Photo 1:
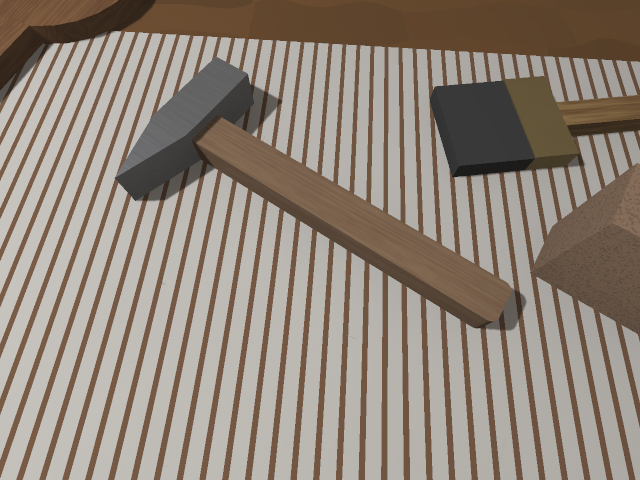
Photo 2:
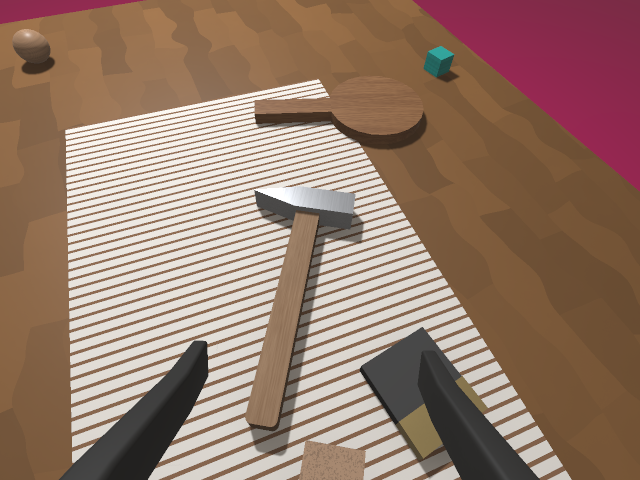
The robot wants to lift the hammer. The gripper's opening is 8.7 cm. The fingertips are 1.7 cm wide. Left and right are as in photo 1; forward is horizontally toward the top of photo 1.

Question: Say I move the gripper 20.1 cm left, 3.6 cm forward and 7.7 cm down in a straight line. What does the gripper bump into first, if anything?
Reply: Nothing
